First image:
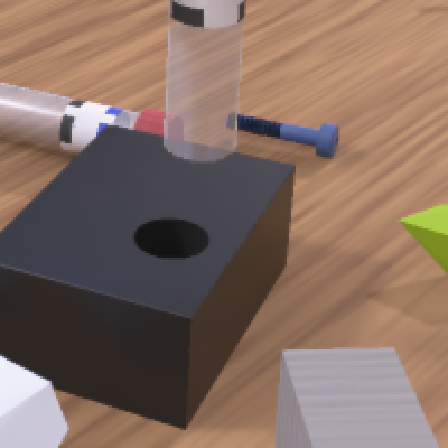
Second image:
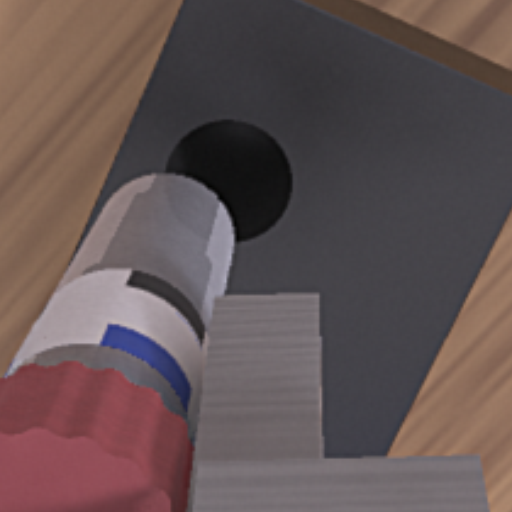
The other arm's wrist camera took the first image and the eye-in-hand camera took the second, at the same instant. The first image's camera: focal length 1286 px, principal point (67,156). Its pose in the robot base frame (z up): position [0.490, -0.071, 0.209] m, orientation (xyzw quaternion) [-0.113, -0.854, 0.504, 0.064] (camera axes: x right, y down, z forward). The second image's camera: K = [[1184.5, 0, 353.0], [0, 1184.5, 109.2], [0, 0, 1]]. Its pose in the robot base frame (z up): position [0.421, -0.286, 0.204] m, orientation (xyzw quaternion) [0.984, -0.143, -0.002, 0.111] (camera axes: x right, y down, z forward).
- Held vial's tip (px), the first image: (199,147)
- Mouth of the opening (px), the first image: (171,238)
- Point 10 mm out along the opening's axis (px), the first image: (172,204)
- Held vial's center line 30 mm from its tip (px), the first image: (205,33)
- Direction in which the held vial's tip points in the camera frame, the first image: [0.00, 0.87, 0.48]
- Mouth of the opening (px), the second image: (228,182)
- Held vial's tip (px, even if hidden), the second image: (166,236)
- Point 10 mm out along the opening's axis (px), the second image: (223,201)
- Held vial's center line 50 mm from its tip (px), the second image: (93,424)
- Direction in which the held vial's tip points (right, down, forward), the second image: [-0.03, -0.22, 0.98]
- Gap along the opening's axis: 2.7 cm
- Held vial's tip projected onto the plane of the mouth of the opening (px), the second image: (188,179)
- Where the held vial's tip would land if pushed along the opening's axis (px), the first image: (194,239)

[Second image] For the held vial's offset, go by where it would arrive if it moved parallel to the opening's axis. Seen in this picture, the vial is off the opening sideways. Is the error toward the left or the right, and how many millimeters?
Toward the left, 6 mm

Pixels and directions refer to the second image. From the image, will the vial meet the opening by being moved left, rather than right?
No
